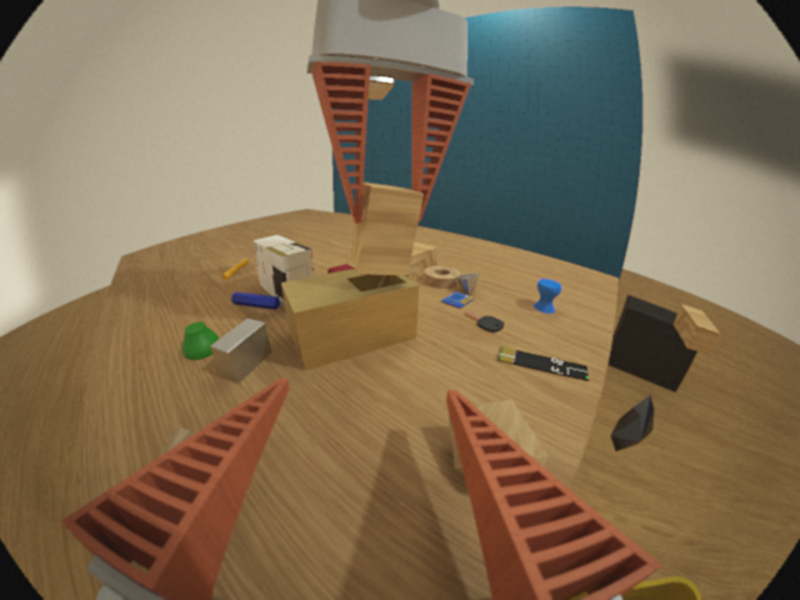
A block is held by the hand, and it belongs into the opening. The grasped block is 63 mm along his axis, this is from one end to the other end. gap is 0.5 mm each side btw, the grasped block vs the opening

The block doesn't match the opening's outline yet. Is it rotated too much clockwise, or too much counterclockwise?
It's rotated too much clockwise.

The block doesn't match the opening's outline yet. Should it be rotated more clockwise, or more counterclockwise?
It should be rotated more counterclockwise.

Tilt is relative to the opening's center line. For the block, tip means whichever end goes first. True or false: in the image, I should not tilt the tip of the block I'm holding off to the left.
True

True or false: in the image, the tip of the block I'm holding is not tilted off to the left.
False

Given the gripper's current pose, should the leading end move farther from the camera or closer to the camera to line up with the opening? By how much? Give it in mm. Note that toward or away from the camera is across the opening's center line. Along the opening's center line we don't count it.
Can't tell exactly from this view: probably between 3 mm closer and 9 mm farther. A closer look or another angle would help.

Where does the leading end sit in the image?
(378, 268)

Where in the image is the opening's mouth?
(376, 280)

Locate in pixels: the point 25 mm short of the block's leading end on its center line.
(383, 237)

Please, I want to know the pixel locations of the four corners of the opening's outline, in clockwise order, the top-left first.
(346, 278), (389, 270), (407, 282), (360, 292)

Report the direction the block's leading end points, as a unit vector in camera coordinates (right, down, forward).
[-0.17, 0.89, 0.42]

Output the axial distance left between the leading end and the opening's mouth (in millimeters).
11

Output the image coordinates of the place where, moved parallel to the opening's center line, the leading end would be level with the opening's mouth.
(378, 281)

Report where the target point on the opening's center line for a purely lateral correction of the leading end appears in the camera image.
(375, 267)
